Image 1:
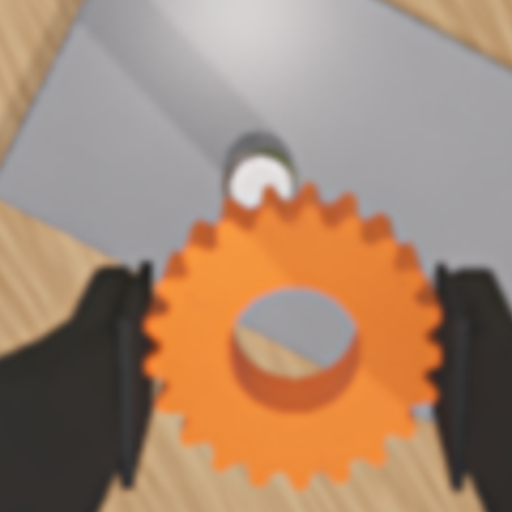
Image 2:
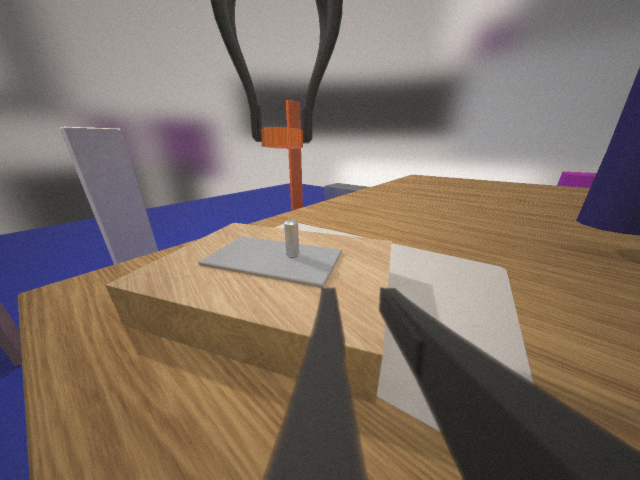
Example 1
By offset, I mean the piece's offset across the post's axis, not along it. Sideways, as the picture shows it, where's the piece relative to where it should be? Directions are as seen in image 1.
Too far right
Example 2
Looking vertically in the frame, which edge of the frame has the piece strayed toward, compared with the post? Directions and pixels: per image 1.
The bottom edge
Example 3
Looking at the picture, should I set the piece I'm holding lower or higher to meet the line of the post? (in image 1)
higher
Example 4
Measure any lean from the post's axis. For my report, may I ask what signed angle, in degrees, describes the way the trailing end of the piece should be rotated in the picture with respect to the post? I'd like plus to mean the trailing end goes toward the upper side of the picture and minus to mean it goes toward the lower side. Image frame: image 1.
+5°
